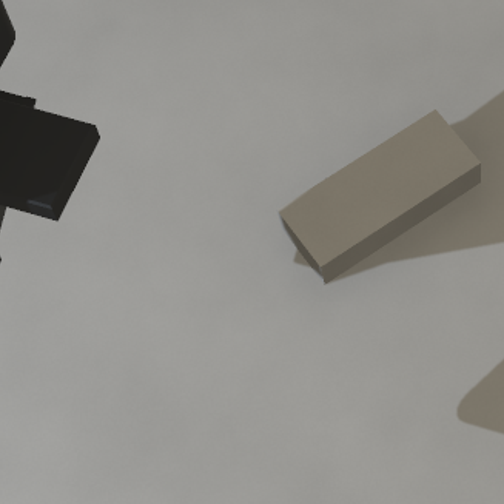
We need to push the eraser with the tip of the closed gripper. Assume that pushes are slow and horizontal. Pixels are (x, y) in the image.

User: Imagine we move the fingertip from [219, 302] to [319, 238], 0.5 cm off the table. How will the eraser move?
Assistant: It slides along with almost no turn.
